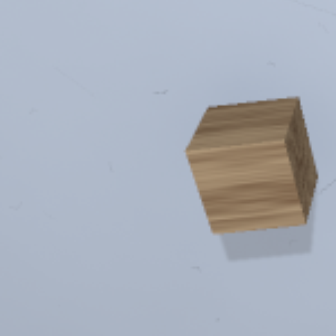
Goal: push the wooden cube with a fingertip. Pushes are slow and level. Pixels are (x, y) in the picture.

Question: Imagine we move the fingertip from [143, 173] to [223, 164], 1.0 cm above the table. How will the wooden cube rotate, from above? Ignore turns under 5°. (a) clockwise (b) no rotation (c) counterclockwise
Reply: b
